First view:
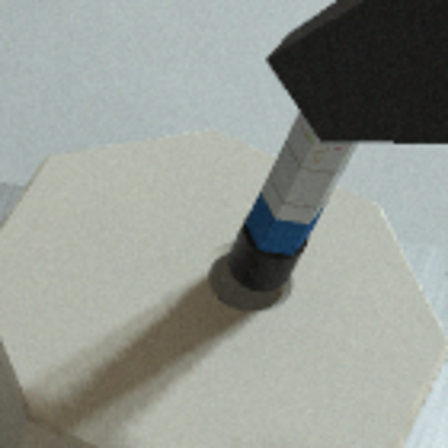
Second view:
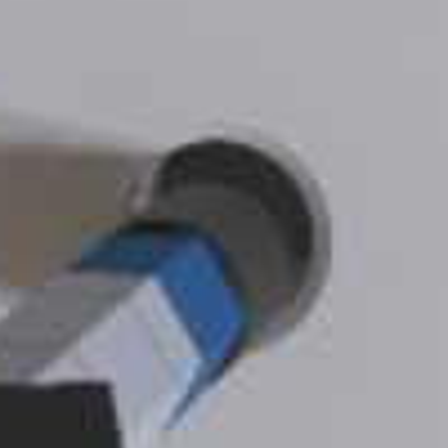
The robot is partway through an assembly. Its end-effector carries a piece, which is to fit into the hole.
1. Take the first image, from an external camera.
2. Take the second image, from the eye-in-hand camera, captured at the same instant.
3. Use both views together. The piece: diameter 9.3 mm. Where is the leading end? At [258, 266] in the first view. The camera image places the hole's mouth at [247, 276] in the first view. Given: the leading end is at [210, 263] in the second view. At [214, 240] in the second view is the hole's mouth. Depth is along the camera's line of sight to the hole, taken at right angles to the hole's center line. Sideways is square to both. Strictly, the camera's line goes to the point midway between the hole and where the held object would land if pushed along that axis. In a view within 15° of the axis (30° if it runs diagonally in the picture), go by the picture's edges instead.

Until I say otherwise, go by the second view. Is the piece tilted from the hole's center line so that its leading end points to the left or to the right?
Right
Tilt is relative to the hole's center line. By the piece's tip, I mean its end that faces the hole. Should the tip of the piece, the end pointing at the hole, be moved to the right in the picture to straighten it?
No
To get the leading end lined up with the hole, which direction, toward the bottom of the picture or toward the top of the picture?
Up
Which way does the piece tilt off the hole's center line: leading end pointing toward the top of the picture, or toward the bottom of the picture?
Up
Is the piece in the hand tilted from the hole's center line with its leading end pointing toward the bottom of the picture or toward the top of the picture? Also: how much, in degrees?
5 degrees up
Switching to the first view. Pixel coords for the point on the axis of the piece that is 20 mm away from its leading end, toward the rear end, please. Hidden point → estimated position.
[292, 199]
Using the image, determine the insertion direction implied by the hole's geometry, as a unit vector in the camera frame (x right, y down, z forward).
[-0.04, 0.57, 0.82]
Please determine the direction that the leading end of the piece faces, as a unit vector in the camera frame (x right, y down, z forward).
[-0.01, 0.41, 0.91]
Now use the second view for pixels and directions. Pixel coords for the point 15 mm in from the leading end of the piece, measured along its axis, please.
[139, 329]
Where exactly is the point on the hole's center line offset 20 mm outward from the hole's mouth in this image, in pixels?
[182, 288]
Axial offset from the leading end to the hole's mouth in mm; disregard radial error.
3.1 mm
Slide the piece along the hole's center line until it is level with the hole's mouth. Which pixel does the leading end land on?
[214, 256]
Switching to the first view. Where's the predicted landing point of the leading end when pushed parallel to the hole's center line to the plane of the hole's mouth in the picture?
[253, 279]
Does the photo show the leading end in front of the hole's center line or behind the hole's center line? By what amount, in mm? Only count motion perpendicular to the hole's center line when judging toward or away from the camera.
0.2 mm in front
